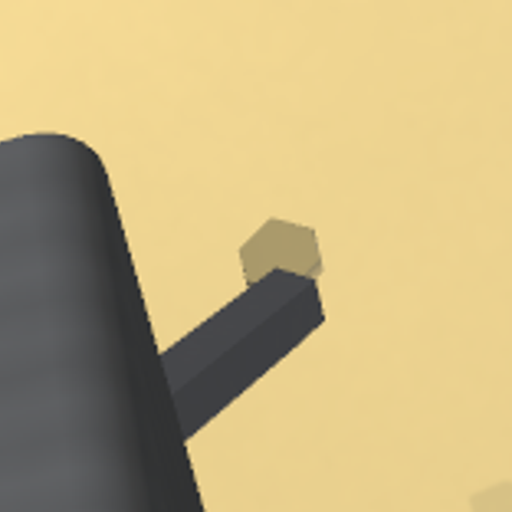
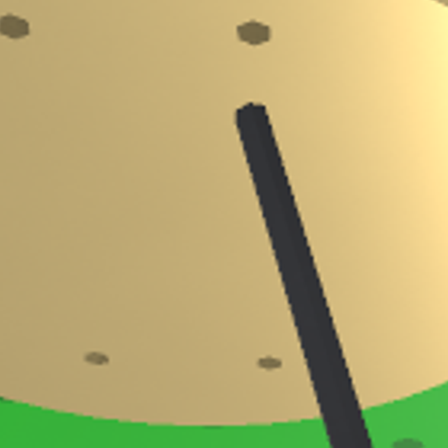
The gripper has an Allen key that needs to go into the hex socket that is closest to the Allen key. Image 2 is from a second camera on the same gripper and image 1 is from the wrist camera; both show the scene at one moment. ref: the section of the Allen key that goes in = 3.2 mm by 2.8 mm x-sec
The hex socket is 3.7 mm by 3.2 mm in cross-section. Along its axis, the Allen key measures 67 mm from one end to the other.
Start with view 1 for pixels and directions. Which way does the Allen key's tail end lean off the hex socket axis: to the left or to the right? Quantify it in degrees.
Left, 16°
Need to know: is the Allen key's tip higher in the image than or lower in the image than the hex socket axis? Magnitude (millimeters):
Lower, 0.5 mm
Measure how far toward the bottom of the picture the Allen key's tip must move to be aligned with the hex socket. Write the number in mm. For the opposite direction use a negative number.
-0.5
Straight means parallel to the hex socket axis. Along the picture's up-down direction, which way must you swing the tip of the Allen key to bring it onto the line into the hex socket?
Downward
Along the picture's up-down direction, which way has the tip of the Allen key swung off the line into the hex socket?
Upward
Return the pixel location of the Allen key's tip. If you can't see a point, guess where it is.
(286, 306)
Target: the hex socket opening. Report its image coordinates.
(281, 260)
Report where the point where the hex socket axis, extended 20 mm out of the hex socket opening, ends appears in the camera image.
(301, 330)
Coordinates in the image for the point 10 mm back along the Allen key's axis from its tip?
(215, 364)
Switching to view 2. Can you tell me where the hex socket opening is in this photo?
(254, 33)
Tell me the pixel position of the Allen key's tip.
(249, 112)
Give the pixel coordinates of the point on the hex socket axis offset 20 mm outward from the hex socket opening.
(239, 203)
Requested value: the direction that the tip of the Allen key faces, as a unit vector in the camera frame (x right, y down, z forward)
[-0.27, -0.72, 0.64]
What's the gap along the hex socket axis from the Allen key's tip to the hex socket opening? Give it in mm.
10.2 mm
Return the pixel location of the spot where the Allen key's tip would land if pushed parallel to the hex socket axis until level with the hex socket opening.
(256, 30)
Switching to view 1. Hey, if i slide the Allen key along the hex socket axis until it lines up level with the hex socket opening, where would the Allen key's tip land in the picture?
(277, 273)
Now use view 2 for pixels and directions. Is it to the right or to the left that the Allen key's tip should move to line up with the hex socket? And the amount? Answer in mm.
Left, 0.2 mm
